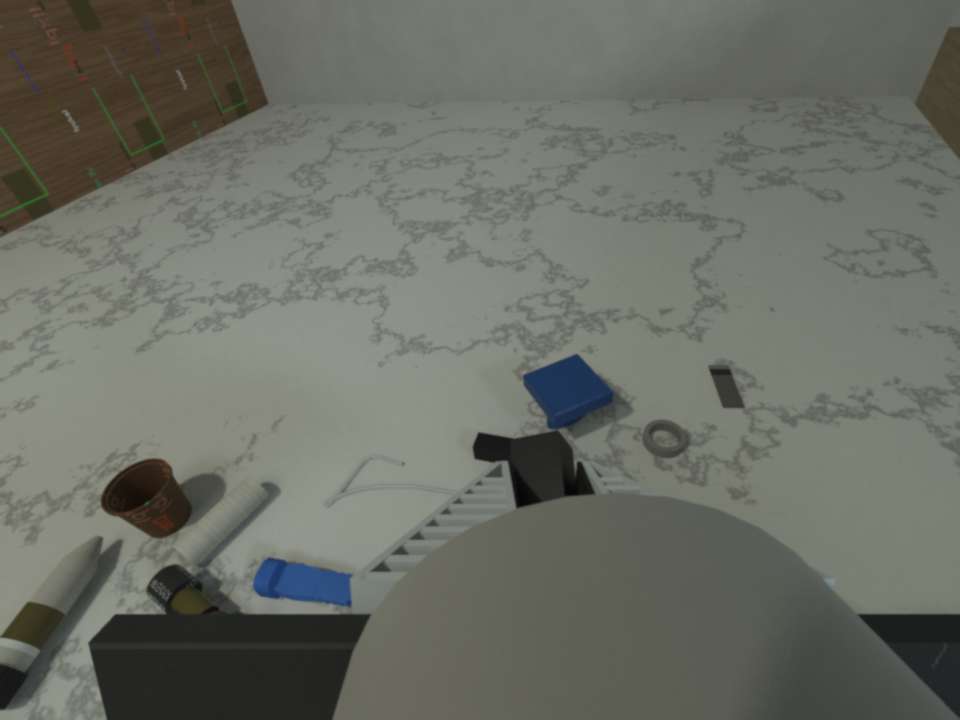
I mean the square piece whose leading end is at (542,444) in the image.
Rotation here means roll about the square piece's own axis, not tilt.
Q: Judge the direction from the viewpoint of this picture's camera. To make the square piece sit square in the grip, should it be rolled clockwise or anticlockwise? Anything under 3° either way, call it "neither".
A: Clockwise
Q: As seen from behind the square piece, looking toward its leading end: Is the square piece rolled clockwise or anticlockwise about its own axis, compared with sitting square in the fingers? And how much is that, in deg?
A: 25° anticlockwise
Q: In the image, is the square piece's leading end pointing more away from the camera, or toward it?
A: Away
